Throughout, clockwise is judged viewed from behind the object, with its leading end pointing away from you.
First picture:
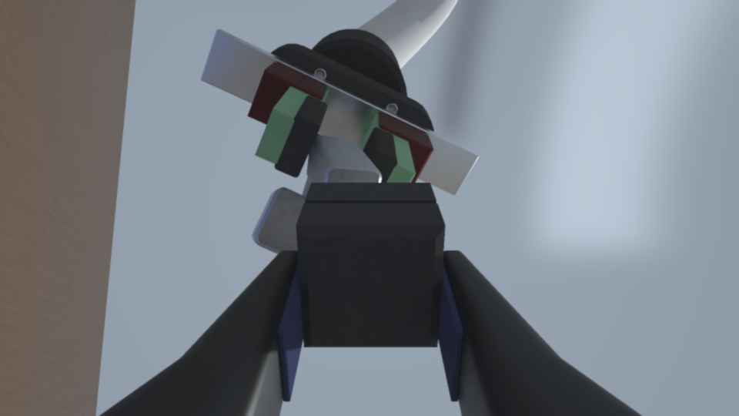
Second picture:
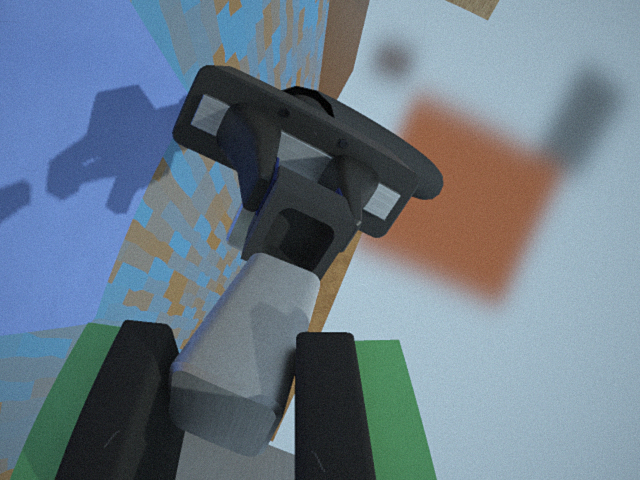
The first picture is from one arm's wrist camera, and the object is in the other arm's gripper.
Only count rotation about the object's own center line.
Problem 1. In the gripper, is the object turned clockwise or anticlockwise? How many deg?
clockwise, 17°
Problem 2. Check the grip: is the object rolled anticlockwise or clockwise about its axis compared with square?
clockwise
